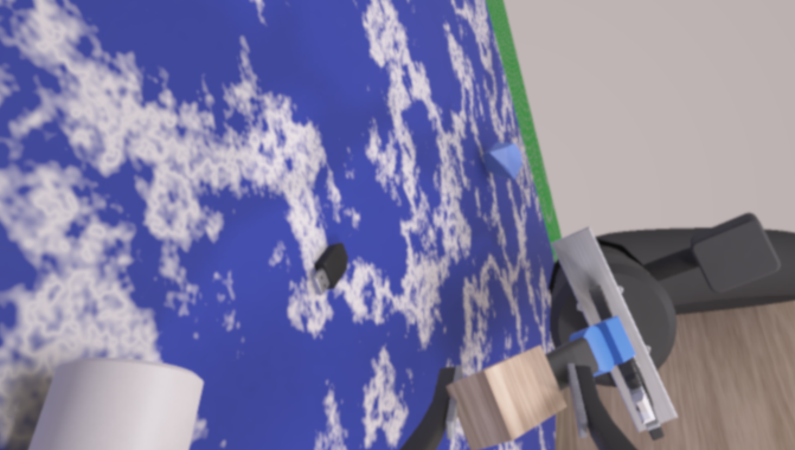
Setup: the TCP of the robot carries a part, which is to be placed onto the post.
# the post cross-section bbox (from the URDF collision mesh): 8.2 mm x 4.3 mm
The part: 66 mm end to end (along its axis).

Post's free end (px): [643, 410]
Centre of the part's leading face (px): [615, 339]
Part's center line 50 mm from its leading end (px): [519, 389]

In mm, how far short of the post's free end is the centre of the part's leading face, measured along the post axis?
Hard to tell when looking along the axis: roughly 0 to 17 mm. A side view would help.
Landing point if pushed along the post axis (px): [615, 337]
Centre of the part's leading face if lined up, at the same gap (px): [644, 413]

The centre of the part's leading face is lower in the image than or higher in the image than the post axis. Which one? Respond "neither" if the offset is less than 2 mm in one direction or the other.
Higher

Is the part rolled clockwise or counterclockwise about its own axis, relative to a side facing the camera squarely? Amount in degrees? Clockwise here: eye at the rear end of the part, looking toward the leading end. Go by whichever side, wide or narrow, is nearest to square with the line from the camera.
Clockwise, 6°

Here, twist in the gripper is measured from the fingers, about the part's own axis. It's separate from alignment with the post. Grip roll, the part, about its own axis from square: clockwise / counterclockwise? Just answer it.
Counterclockwise

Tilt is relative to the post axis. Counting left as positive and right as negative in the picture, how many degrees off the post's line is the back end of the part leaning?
31°

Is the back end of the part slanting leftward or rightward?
It slants leftward.

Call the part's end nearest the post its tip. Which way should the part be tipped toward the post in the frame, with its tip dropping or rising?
dropping

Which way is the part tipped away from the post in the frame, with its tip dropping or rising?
rising
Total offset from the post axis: 24.5 mm
